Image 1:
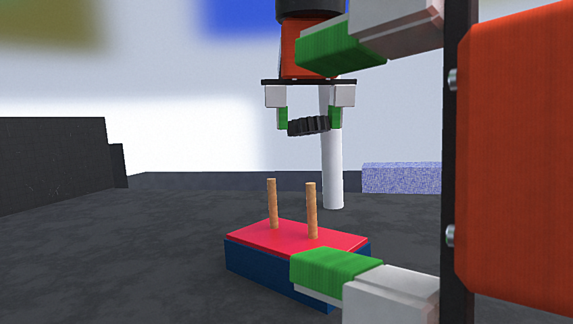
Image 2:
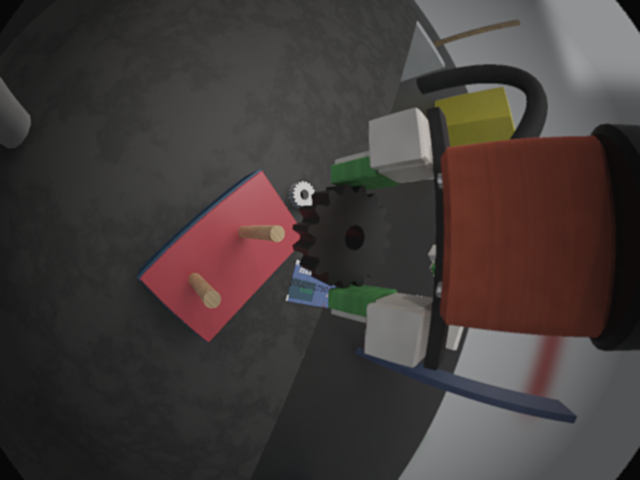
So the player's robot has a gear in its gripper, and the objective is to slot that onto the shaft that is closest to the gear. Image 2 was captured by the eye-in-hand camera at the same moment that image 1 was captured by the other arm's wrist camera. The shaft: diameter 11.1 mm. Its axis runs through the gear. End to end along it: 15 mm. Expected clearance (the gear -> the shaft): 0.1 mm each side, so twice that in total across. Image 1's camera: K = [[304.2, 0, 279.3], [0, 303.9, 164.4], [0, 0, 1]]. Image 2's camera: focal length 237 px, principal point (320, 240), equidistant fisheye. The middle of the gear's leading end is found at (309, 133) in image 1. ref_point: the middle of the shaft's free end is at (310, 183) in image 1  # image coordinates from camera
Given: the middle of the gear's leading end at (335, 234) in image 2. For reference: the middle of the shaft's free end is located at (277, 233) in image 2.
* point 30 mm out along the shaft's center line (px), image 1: (309, 156)
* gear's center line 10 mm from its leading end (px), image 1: (307, 124)
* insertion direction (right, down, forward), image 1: [0.06, 0.99, 0.14]
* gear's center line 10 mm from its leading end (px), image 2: (348, 236)
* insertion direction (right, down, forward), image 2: [-0.64, -0.05, 0.77]
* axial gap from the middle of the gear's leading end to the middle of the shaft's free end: 55.7 mm
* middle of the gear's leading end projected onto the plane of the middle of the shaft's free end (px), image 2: (278, 232)
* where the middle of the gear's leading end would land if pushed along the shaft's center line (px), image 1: (311, 183)
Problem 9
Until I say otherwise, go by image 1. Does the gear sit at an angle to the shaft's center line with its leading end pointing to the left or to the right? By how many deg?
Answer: 5° right
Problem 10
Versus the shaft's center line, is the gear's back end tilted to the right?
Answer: no
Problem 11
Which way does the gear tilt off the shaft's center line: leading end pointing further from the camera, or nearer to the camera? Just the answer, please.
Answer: nearer
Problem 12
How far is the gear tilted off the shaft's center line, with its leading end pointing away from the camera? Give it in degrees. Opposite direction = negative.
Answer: -8
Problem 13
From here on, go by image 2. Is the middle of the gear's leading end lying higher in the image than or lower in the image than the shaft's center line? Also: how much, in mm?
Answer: 0.9 mm higher
